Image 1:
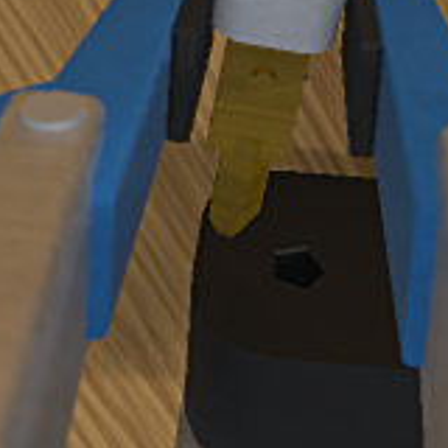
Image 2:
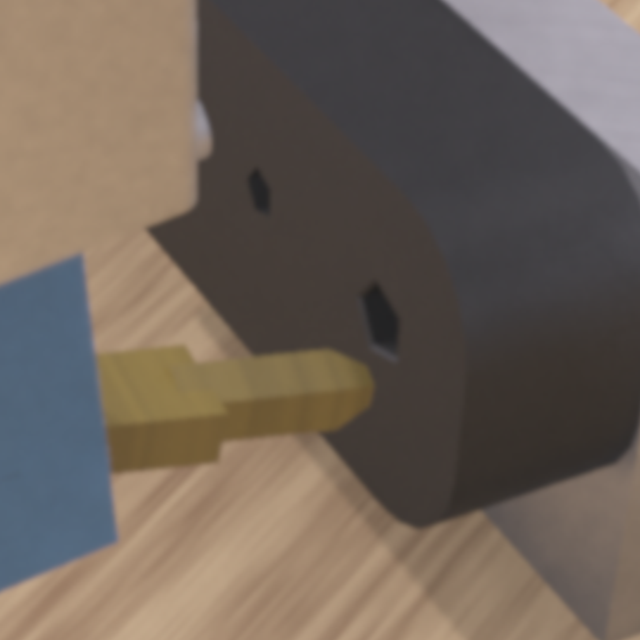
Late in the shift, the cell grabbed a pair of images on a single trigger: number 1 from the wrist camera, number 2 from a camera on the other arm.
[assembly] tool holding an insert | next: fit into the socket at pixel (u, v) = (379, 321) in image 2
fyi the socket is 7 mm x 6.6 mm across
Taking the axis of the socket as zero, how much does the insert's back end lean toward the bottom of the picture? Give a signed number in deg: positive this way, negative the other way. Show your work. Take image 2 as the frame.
Tip at [364, 385]
20 mm back along its center line: [143, 409]
If it were straight, that would be at [152, 453]
The difference has a component of 44.4 px toward the top of the picture
At about 12.29 px/mm, that's 44.4 / 12.29 = 3.6 mm
Its back end leans asin(3.6 / 20) = 10° that way, so its tip points toward the bottom of the picture
Final answer: -10

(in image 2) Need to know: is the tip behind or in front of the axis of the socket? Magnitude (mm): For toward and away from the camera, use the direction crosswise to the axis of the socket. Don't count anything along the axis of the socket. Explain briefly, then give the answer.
Image 2: tip at [364, 385], socket at [379, 321]
Image 1: tip at [228, 226], socket at [298, 266]
Let g be the gap along the axis, d the offset away from image 2's camera, and s the offset downward in image 2
s ≈ 5.0 mm
In image 2 it looks 2.7 mm out along the axis: 0.9 g + 0.43 d - 0.01 s = 2.7
In image 1 it looks -9.5 mm across the axis (right is positive): 0.7 d - 0.71 s = -9.5
Solving: g = 7.1 mm, d = -8.5 mm
Final answer: 8.5 mm in front

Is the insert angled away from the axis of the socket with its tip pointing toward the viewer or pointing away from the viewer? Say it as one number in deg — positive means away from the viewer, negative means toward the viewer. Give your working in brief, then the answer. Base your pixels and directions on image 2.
If it were straight, the insert would be seen about 65° from end-on
It's seen about 65° from end-on
Its back end leans 65 - 65 = 0°
Final answer: 0
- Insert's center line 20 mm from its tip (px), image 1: [254, 110]
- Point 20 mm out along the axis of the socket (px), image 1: [310, 138]
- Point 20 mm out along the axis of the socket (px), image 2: [176, 382]
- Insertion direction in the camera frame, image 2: [0.89, -0.30, 0.34]
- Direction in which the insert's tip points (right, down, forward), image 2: [0.93, -0.12, 0.35]
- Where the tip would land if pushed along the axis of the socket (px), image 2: [437, 362]
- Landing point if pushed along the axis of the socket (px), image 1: [225, 271]

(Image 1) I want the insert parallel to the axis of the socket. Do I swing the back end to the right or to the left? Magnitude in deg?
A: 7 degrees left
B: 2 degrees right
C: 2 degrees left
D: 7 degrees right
A

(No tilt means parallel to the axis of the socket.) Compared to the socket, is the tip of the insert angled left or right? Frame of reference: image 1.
Left.
